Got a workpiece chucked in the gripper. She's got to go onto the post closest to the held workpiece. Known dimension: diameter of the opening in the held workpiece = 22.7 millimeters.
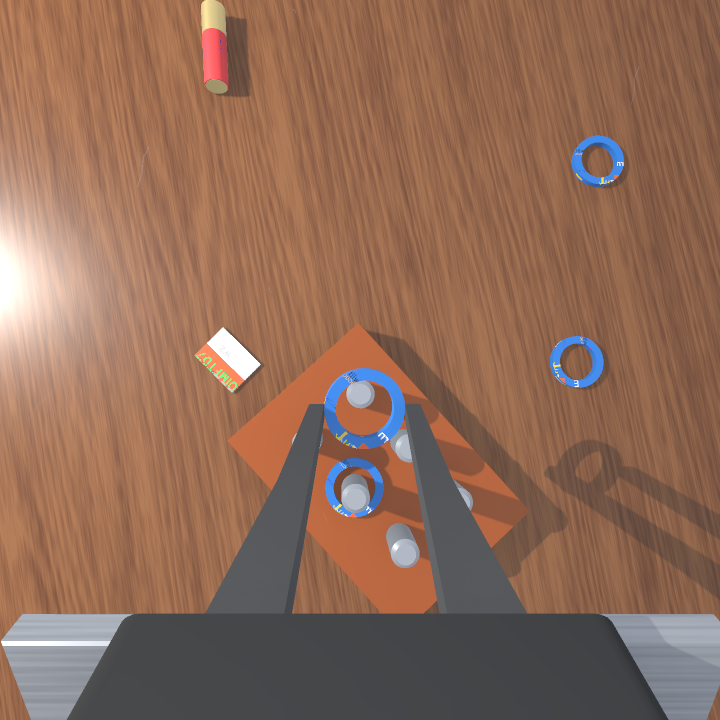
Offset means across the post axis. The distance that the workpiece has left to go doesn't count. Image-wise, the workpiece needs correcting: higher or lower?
Higher
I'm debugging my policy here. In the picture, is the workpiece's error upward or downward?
Downward
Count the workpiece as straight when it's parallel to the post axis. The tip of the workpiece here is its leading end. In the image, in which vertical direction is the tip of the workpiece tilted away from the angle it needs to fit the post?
Up
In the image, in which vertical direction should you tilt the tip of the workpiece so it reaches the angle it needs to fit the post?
Down
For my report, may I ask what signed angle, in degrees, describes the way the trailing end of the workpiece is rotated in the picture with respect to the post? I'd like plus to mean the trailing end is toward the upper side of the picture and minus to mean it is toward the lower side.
-10°
